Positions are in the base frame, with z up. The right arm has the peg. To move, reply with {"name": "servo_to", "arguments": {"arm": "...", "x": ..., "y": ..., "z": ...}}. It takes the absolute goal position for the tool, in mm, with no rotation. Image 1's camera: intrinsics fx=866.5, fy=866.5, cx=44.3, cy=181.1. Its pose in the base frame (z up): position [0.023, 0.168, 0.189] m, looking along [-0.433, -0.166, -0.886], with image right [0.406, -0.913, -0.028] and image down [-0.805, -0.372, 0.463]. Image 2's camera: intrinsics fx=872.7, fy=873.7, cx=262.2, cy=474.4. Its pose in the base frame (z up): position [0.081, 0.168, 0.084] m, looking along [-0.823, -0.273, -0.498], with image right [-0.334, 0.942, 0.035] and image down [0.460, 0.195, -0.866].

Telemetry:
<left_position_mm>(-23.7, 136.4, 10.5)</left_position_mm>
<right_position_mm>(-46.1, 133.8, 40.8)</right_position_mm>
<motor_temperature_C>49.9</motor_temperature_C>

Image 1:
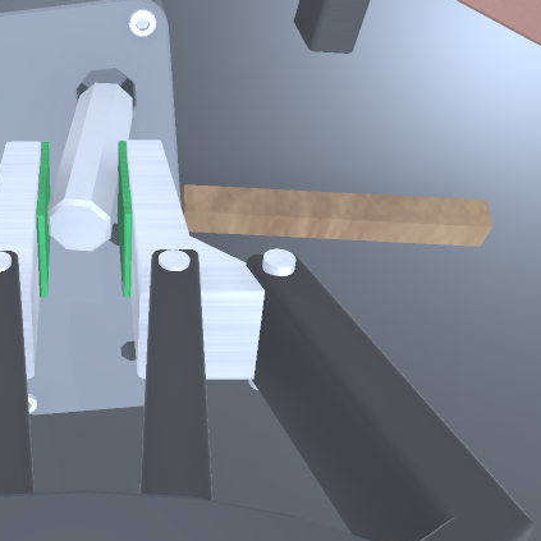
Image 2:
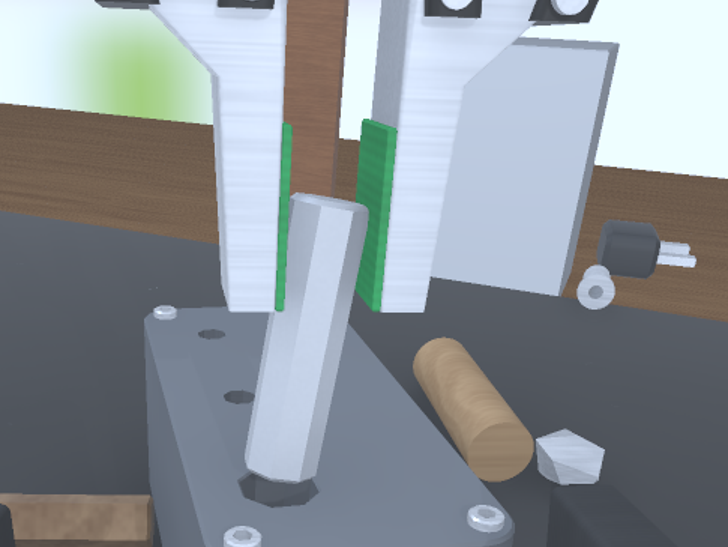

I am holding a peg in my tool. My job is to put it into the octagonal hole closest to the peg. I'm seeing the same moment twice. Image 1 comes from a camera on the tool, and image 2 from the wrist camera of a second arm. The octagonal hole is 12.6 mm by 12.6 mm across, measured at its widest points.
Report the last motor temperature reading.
49.9 C
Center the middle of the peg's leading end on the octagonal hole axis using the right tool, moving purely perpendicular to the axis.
{"name": "servo_to", "arguments": {"arm": "right", "x": -45.5, "y": 134.2, "z": 40.8}}
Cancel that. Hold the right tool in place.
{"name": "servo_to", "arguments": {"arm": "right", "x": -46.1, "y": 133.8, "z": 40.8}}
